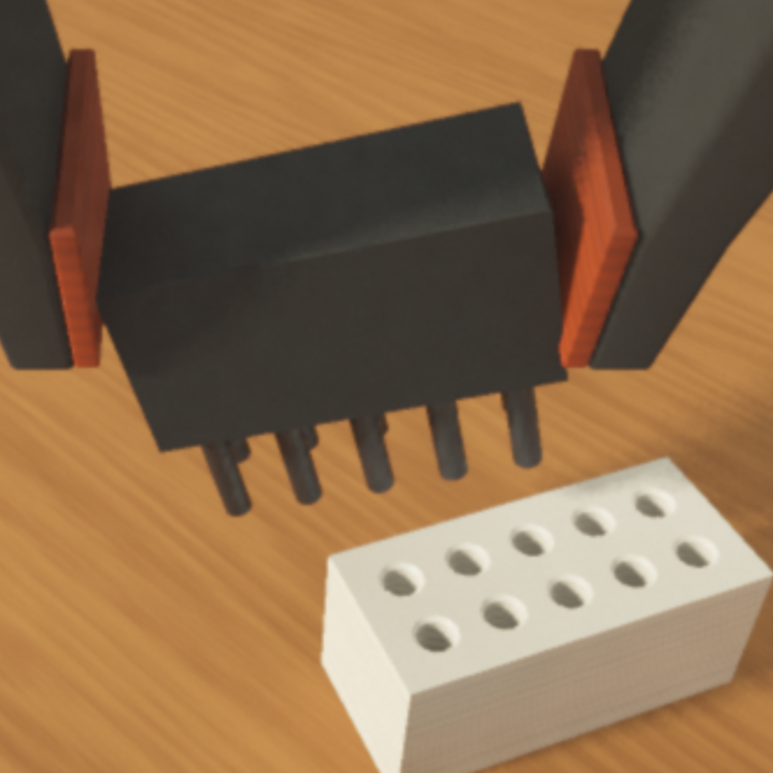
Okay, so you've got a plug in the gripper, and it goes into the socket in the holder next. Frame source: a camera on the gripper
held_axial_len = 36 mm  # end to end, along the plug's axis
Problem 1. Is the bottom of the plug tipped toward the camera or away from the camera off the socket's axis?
Away

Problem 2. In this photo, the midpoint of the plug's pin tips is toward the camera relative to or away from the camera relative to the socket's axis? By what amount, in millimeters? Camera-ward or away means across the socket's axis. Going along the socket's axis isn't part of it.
Away, 5.9 mm

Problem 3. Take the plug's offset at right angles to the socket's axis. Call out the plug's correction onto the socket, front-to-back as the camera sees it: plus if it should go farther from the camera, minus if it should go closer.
-5.9 mm

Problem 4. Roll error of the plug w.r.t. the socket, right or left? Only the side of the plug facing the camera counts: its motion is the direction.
Left

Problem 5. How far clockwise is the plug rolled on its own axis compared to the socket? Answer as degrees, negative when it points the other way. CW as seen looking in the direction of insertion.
+21
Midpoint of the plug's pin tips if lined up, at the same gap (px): (559, 523)
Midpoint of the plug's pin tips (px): (377, 455)

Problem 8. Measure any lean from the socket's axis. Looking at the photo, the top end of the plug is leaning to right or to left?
left
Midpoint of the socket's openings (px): (550, 565)
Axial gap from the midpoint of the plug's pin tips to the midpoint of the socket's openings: 6.5 mm
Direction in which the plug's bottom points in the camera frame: [0.24, 0.67, 0.70]
